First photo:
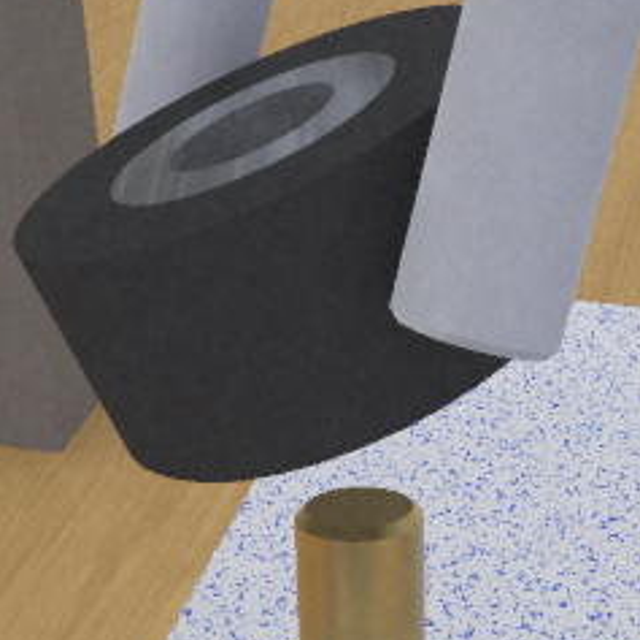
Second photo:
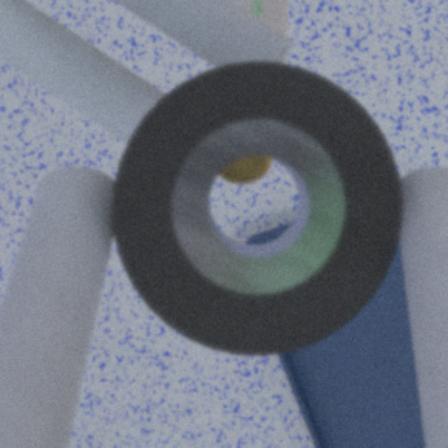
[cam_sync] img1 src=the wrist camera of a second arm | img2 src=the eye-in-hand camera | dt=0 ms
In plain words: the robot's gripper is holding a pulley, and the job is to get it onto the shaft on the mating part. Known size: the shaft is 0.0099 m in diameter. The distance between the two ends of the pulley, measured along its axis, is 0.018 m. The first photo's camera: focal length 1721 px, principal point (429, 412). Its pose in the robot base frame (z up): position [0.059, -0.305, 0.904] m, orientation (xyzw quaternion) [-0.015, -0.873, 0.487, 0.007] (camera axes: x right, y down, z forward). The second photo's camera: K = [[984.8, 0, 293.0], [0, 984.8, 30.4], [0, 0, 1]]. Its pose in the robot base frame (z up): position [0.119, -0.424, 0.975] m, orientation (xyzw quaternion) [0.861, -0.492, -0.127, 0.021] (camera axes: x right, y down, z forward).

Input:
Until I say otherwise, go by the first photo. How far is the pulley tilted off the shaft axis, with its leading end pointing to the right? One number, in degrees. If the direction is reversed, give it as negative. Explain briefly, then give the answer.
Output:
Leading end at (354, 340)
10 mm back along its center line: (299, 224)
If it were straight, that would be at (351, 208)
The difference has a component of 52.4 px to the left
At about 13.68 px/mm, that's 52.4 / 13.68 = 3.8 mm
Its tail end leans asin(3.8 / 10) = 22° that way, so its leading end points to the right
Final answer: 22
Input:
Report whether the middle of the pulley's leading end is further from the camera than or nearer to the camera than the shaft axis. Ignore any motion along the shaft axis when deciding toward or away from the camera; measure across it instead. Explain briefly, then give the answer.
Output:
The first photo: leading end at (354, 340), shaft at (358, 506)
The second photo: leading end at (254, 200), shaft at (241, 158)
Let g be the gap along the axis, d the offset away from the first photo's camera, and s the offset to the right in the first photo
s ≈ 0.0 mm
In the first photo it looks 12.5 mm out along the axis: 0.93 g + 0.37 d = 12.5
In the second photo it looks 2.7 mm across the axis (right is positive): 0.94 d - 0.35 s = 2.7
Solving: g = 12.3 mm, d = 2.9 mm
Final answer: further
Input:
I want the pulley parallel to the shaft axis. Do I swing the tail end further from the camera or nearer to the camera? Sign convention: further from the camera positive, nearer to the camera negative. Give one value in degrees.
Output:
8
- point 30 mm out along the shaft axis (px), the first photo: (349, 108)
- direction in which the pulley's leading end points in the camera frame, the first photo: [0.39, 0.82, 0.42]
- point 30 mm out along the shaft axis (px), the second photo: (229, 250)
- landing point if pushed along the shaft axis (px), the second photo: (257, 166)
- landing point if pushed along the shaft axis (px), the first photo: (358, 492)
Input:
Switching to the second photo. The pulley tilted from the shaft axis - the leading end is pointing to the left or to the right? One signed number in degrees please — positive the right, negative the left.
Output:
-2
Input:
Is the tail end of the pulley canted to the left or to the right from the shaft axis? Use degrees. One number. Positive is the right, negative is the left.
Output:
2
